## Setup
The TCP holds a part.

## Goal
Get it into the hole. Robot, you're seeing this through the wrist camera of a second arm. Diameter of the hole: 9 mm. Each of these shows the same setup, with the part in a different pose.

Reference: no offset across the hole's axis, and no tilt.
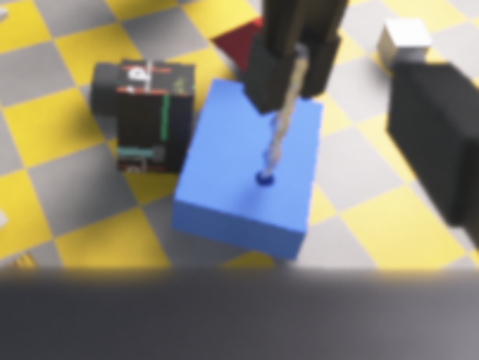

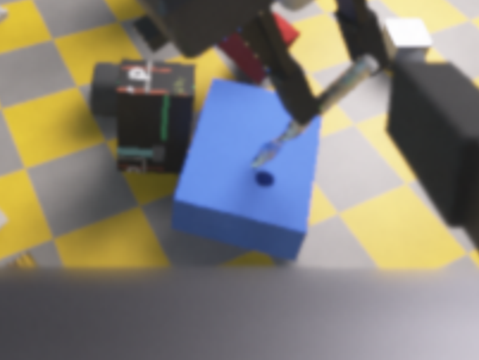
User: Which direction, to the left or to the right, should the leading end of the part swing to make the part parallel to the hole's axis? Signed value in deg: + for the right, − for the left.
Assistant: 27
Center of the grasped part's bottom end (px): [254, 162]
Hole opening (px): [264, 178]
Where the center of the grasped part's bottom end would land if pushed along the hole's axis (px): [254, 164]

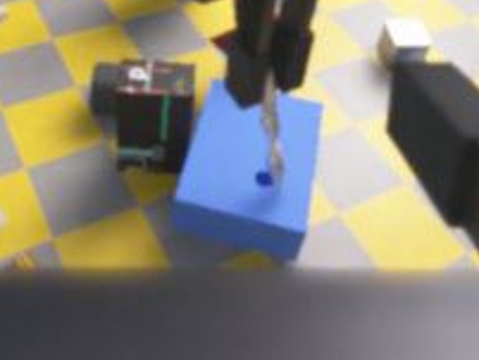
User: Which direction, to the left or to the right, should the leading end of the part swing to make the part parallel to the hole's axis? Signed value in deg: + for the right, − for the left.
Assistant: -19
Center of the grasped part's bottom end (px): [277, 189]
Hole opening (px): [264, 178]
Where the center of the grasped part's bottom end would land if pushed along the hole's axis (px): [276, 193]

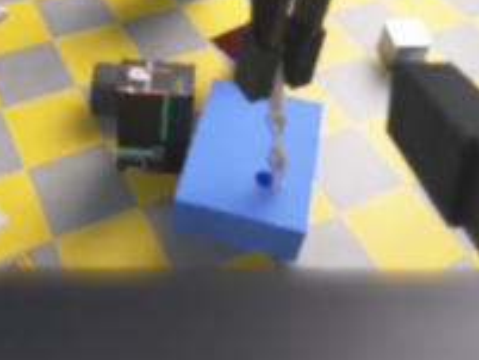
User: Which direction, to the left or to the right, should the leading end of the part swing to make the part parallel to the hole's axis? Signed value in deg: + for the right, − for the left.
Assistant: -15
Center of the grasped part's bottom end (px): [276, 186]
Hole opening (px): [264, 178]
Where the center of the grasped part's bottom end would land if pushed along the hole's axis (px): [276, 188]
